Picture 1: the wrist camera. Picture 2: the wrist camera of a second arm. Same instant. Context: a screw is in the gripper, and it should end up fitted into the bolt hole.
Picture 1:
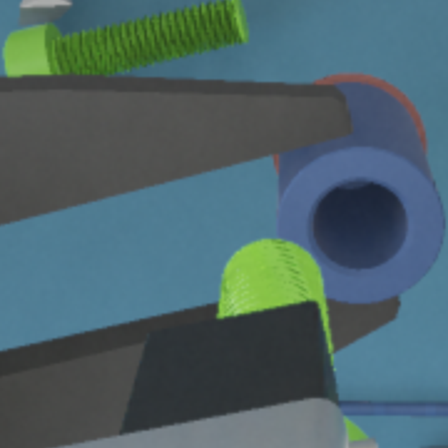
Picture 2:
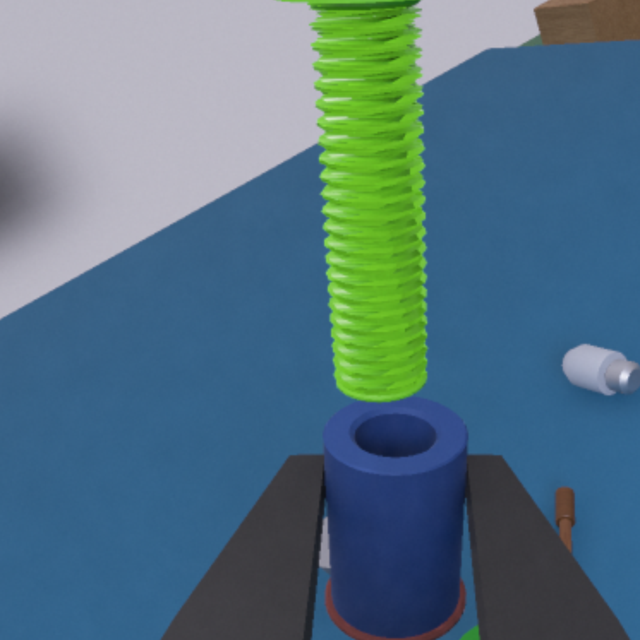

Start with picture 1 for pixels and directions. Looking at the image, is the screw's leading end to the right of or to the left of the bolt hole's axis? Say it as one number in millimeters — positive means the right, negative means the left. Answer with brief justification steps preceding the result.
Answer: Leading end at [271, 284], bolt hole at [360, 227]
Gap along the axis ≈ 19.5 mm
Pushed straight in, it lands at [274, 236]
Its miss has a component of 86.9 px to the left
Scale that way ≈ 5.91 px/mm
Offset = 86.9 / 5.91 = 14.7 mm
Answer: -14.7
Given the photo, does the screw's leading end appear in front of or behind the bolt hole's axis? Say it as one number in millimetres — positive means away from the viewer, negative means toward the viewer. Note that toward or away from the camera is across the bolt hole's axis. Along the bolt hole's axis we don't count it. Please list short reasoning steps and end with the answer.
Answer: Picture 1: leading end at [271, 284], bolt hole at [360, 227]
Picture 2: leading end at [381, 381], bolt hole at [395, 431]
Let g be the gap along the axis, d the offset away from picture 1's camera, and s the offset to the right in picture 1
s ≈ -14.7 mm
In picture 1 it looks 6.8 mm out along the axis: 0.38 g + 0.92 d + 0.09 s = 6.8
In picture 2 it looks 8.4 mm out along the axis: 0.84 g - 0.12 d + 0.53 s = 8.4
Solving: g = 19.4 mm, d = 0.8 mm
Answer: 0.8
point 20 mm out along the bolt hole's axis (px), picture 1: [367, 276]
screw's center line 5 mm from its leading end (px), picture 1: [272, 297]
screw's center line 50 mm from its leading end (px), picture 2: [367, 68]
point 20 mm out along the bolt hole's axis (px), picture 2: [395, 340]
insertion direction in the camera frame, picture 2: [0.00, 0.84, 0.54]
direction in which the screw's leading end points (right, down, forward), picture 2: [0.03, 0.86, 0.51]
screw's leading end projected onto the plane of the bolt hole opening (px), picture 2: [382, 474]
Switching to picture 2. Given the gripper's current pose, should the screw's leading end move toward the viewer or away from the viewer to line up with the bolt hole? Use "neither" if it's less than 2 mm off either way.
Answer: away
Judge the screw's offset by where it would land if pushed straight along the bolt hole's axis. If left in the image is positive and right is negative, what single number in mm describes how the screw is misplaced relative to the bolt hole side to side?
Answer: +2.5 mm
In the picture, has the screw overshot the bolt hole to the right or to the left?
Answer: It has overshot to the left.
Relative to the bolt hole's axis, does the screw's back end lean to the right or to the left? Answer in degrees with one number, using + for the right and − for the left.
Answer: -2
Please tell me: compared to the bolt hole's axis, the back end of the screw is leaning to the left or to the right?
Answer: left
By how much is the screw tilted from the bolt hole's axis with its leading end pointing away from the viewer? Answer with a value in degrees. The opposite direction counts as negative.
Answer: -2
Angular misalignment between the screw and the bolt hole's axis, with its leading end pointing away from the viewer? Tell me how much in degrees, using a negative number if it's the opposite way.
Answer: -2
